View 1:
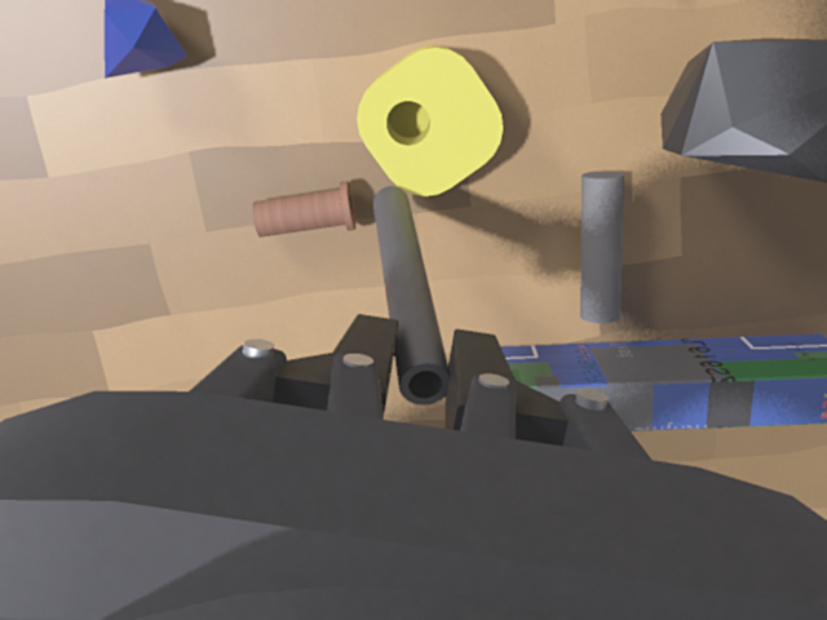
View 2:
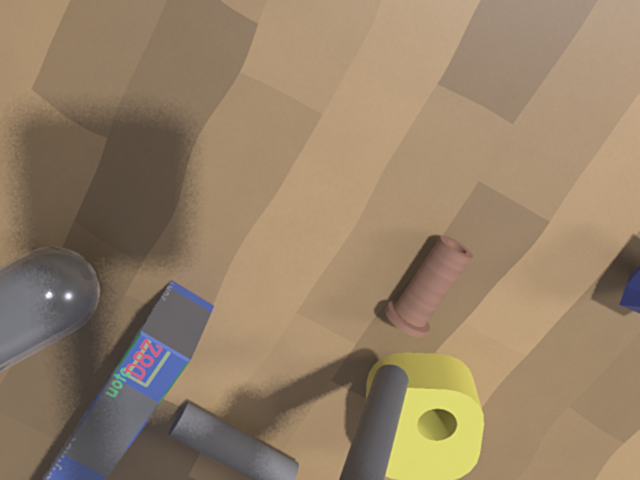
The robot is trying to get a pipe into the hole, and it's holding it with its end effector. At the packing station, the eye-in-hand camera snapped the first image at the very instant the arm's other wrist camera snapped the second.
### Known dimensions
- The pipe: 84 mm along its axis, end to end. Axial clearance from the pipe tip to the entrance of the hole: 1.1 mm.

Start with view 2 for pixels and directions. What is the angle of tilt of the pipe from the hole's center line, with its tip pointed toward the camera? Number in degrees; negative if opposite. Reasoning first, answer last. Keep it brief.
Tip at (391,379)
30 mm back along its center line: (371,448)
If it were straight, that would be at (397,453)
The difference has a component of 5.9 px toward the camera
At about 3.37 px/mm, that's 5.9 / 3.37 = 1.8 mm
Its tail end leans asin(1.8 / 30) = 3° that way, so its tip points away from the camera
=> -3
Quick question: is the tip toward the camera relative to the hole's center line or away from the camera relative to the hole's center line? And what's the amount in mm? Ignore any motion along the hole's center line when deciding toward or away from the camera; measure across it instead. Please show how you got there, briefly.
Tip at (391,379), hole at (437,424)
Gap along the axis ≈ 1.1 mm
Pushed straight in, it lands at (391,376)
Its miss has a component of 52.1 px toward the camera
Scale that way ≈ 2.89 px/mm
Offset = 52.1 / 2.89 = 18.0 mm
=> toward, 18.0 mm
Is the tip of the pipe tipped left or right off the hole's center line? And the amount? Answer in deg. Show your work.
Tip at (391,379)
30 mm back along its center line: (371,448)
If it were straight, that would be at (397,453)
The difference has a component of 25.2 px left
At about 4.23 px/mm, that's 25.2 / 4.23 = 6.0 mm
Its tail end leans asin(6.0 / 30) = 12° that way, so its tip points right
=> right, 12°
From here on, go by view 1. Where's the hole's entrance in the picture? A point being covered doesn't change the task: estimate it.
(408,123)
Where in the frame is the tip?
(391,202)
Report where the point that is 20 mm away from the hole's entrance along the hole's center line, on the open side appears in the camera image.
(407,133)
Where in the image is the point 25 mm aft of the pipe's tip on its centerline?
(398,243)
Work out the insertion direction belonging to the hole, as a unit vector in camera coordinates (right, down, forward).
[0.01, -0.34, 0.94]
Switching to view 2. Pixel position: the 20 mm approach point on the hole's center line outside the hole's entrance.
(445,475)
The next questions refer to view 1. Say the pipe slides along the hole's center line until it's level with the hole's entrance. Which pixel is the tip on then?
(391,202)
